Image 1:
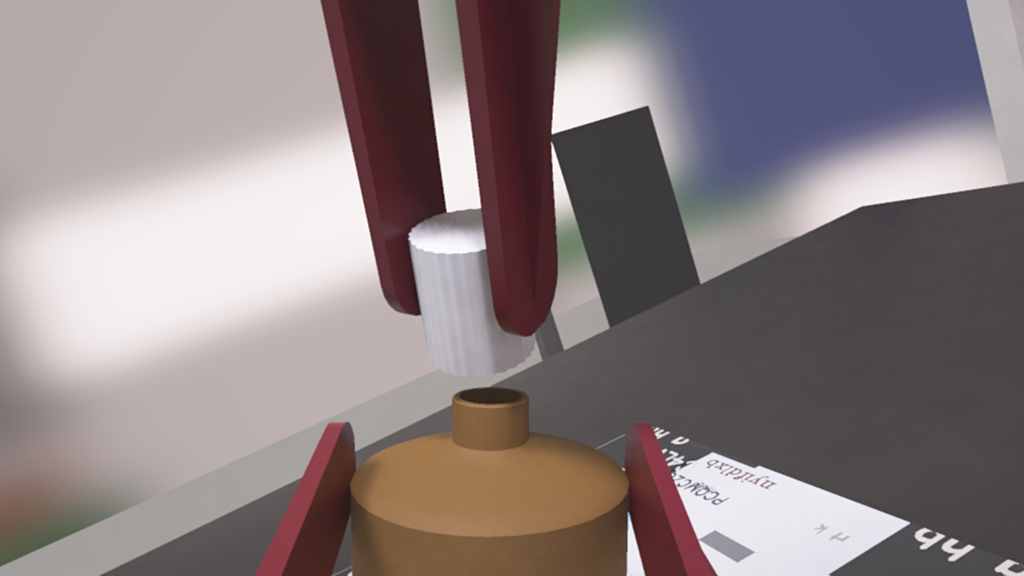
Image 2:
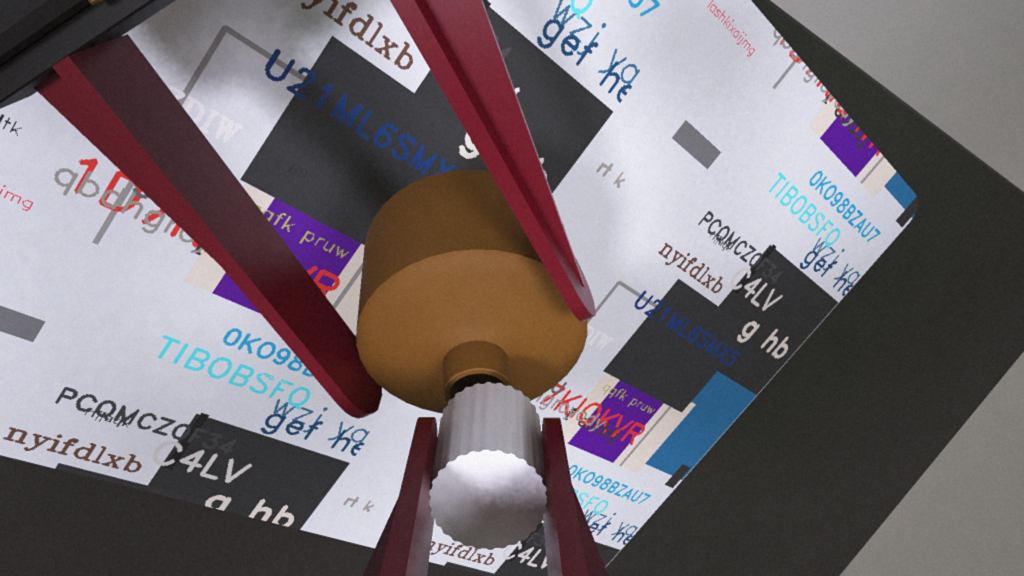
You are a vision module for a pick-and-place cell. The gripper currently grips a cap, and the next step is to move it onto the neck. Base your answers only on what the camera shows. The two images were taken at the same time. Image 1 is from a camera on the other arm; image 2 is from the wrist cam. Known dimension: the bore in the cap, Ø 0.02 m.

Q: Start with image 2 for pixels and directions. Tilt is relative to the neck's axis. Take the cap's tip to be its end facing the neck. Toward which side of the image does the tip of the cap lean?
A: Right
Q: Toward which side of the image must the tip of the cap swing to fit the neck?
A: Left
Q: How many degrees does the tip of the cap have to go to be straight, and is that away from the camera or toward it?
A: 21°, toward the camera
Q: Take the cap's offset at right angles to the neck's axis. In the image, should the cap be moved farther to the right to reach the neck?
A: No
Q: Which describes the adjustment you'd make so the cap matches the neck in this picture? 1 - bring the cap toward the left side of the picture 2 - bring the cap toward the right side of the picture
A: 1
